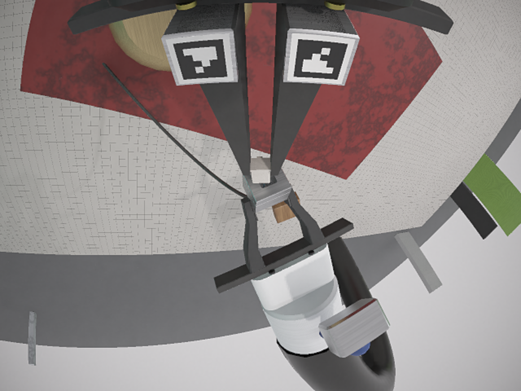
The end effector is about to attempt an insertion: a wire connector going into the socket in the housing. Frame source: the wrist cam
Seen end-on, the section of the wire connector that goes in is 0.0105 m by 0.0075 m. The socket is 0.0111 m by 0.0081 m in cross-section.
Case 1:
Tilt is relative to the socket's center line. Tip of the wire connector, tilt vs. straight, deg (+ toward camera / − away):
4°

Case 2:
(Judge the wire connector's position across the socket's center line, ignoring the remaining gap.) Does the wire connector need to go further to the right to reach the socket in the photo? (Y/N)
Y

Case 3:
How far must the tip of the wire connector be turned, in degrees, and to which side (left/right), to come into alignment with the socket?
6 degrees, left

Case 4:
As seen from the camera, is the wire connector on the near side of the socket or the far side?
near

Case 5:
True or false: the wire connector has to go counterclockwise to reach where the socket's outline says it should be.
True.

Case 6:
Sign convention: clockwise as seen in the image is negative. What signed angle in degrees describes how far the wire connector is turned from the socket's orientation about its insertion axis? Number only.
-25

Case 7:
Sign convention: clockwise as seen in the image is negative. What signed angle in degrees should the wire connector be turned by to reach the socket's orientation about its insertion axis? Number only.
25
